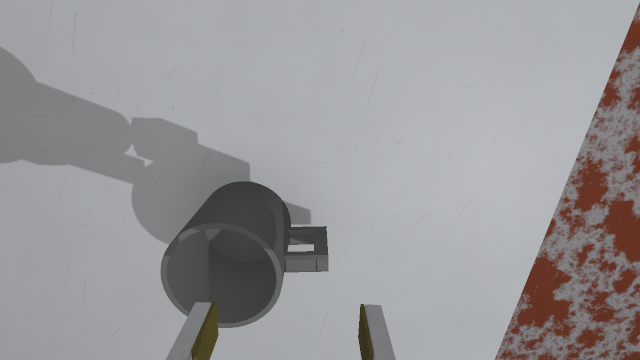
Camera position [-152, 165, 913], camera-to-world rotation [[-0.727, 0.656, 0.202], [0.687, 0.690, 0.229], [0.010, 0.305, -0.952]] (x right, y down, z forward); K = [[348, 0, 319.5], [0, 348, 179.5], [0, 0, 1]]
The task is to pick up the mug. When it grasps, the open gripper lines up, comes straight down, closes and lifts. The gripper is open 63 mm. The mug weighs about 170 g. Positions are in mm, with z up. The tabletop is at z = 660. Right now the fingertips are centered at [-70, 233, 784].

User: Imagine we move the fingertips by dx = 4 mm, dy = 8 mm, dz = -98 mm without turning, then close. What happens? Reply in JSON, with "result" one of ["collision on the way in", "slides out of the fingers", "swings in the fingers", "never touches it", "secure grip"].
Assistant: {"result": "secure grip"}

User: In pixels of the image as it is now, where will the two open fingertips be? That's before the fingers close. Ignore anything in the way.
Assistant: [258, 235] and [346, 237]

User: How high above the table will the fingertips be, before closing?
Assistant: 27 mm
